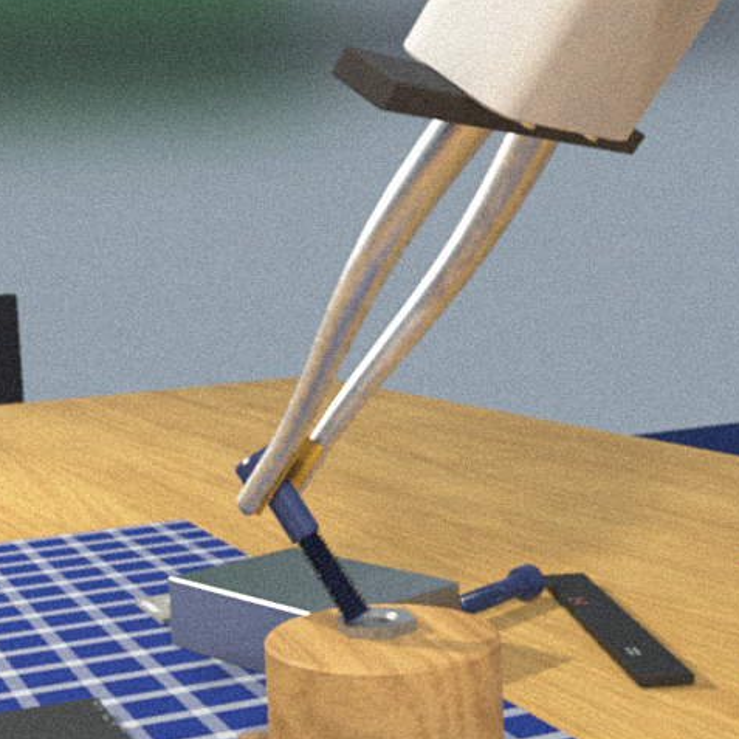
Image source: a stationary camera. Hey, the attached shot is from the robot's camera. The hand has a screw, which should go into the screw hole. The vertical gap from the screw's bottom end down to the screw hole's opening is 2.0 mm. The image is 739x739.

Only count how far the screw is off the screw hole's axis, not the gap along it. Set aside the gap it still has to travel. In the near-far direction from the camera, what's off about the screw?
It's too near the camera.
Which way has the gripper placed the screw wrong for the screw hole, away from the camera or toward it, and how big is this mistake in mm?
Toward the camera, 6 mm.
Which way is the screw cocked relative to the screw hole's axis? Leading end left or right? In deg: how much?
right, 30°
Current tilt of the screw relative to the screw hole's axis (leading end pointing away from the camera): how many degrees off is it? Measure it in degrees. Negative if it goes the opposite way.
-10
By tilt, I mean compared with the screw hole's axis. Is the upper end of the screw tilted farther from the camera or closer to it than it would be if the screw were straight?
farther
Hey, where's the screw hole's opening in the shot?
(376, 617)
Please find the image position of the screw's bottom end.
(358, 616)
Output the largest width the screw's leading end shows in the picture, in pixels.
32 px
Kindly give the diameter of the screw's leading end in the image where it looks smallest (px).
3 px
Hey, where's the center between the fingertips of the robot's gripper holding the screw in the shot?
(263, 505)
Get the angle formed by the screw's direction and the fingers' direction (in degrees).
68°
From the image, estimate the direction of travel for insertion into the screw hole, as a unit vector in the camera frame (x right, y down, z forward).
[0.05, 0.99, 0.09]
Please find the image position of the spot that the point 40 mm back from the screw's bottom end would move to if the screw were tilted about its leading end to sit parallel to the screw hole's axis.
(350, 449)
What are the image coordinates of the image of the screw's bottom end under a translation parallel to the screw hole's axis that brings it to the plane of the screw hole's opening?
(358, 625)
